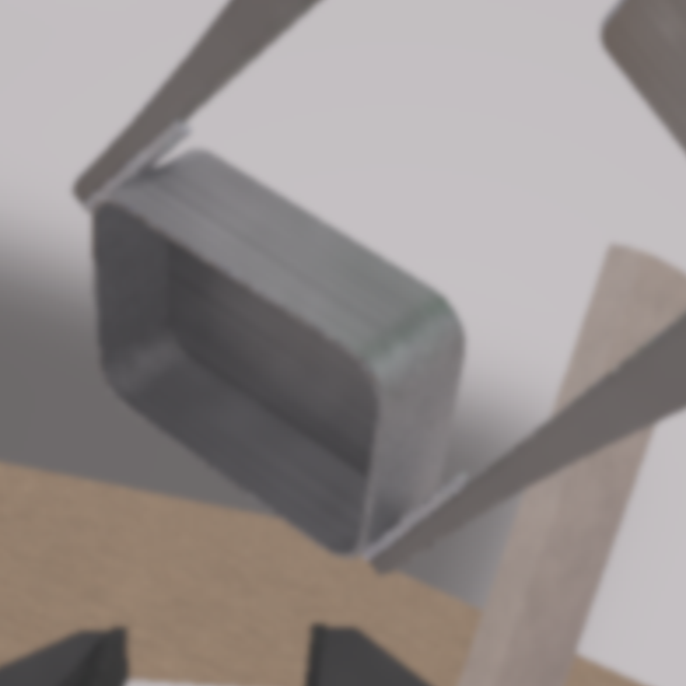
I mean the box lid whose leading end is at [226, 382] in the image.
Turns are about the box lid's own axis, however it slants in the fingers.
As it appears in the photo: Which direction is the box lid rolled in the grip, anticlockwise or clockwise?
anticlockwise
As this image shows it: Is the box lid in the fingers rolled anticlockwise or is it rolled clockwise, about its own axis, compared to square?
anticlockwise
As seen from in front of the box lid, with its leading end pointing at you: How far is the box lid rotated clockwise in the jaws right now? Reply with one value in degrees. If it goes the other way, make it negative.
-28
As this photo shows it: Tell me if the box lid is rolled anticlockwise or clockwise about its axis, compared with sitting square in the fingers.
anticlockwise
